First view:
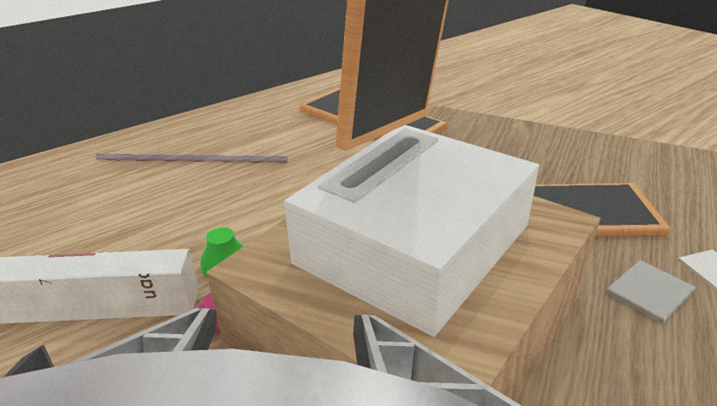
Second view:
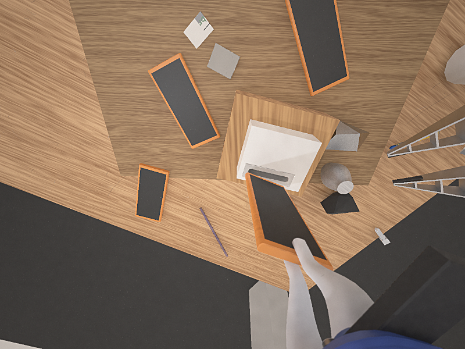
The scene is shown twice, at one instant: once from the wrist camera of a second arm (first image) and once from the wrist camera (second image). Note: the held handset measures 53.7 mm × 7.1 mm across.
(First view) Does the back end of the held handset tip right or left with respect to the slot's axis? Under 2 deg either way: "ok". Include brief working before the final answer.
Leading end at [383, 129]
50 mm back along its center line: [399, 17]
If it were straight, that would be at [383, 14]
The difference has a component of 15.1 px right
At about 2.57 px/mm, that's 15.1 / 2.57 = 5.9 mm
Its back end leans asin(5.9 / 50) = 7° that way, so its leading end points left
=> right

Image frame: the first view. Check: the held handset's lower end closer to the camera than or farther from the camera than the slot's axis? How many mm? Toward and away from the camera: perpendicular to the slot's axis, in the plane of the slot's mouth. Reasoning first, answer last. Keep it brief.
The first view: leading end at [383, 129], slot at [382, 159]
The second view: leading end at [264, 181], slot at [268, 175]
Let g be the gap along the axis, d the offset away from the first view's camera, and s the offset to the right in the first view
s ≈ 0.3 mm
In the first view it looks 13.4 mm out along the axis: 0.87 g + 0.49 d = 13.4
In the second view it looks -6.1 mm across the axis (right is positive): -1.0 d - 0.05 s = -6.1
Solving: g = 12.0 mm, d = 6.1 mm
=> farther, 6.1 mm

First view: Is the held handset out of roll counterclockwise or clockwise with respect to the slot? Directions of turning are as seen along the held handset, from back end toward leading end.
clockwise

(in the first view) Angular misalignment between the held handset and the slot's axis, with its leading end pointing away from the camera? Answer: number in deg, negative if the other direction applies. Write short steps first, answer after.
Leading end at [383, 129]
50 mm back along its center line: [399, 17]
If it were straight, that would be at [383, 14]
The difference has a component of 2.7 px closer to the camera
At about 0.69 px/mm, that's 2.7 / 0.69 = 3.9 mm
Its back end leans asin(3.9 / 50) = 4° that way, so its leading end points farther from the camera
=> 4

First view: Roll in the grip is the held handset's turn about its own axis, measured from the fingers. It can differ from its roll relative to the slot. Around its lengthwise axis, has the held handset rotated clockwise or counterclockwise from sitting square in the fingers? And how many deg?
clockwise, 1 deg
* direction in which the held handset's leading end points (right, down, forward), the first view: [-0.09, 0.77, 0.63]
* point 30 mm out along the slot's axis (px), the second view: [271, 188]
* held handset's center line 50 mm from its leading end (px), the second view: [272, 201]
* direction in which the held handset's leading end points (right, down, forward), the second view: [0.00, -0.36, 0.93]
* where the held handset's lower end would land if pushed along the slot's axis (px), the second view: [263, 177]
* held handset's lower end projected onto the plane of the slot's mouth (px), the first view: [382, 153]

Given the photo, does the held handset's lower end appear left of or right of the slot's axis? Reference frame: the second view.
left
